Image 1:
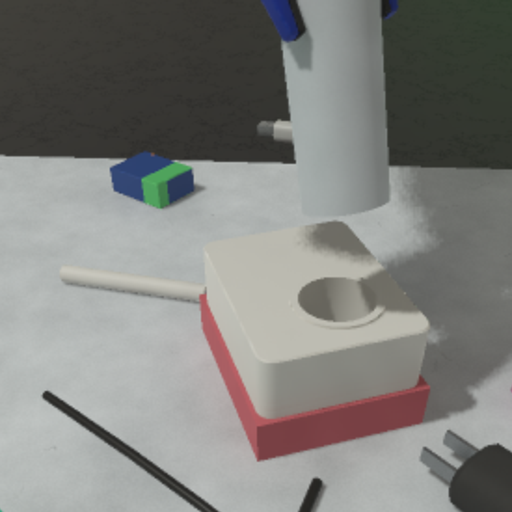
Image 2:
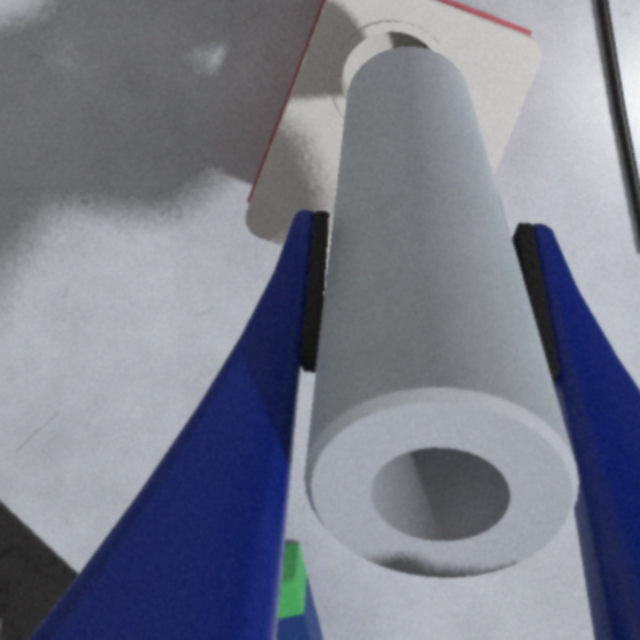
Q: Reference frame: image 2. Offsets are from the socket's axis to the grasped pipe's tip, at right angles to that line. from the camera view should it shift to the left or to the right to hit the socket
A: to the left

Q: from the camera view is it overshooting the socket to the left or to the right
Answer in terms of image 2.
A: to the right

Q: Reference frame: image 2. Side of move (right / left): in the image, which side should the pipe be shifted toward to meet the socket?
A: Left

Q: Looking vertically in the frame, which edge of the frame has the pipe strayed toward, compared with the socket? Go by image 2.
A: The top edge

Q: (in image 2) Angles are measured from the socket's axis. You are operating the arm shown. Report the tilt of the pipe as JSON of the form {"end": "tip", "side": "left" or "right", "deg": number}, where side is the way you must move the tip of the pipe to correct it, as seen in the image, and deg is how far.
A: {"end": "tip", "side": "left", "deg": 2}

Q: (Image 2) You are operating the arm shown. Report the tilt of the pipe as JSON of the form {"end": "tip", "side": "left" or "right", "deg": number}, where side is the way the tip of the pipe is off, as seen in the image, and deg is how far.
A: {"end": "tip", "side": "right", "deg": 2}

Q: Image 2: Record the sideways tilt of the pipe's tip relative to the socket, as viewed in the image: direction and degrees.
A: Right, 2°

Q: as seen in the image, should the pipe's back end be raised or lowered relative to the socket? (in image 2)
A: it should be raised.

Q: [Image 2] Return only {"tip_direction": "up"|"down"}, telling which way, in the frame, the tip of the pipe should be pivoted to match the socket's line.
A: {"tip_direction": "down"}

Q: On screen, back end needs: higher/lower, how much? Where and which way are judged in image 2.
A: Higher, 16°
